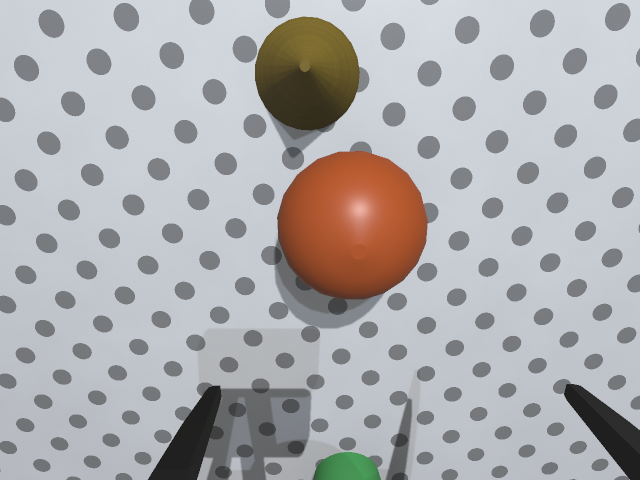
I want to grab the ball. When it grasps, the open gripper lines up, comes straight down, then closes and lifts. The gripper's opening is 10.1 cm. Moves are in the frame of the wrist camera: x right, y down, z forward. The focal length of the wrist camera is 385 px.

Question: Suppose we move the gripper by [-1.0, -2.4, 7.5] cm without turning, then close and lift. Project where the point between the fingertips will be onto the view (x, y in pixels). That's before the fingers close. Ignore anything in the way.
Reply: [344, 281]

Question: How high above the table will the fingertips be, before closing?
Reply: 3.2 cm

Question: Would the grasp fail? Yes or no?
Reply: Yes

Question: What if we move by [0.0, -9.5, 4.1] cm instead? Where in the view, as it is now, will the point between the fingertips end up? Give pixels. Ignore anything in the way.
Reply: [374, 111]

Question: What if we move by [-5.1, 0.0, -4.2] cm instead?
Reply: [158, 476]
